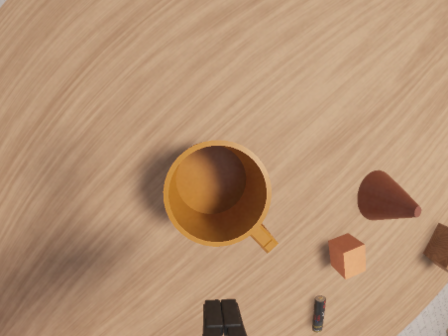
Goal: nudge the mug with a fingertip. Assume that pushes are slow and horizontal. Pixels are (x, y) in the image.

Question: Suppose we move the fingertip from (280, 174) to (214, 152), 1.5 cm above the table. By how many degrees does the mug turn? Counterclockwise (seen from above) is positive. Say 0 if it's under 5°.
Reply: 44
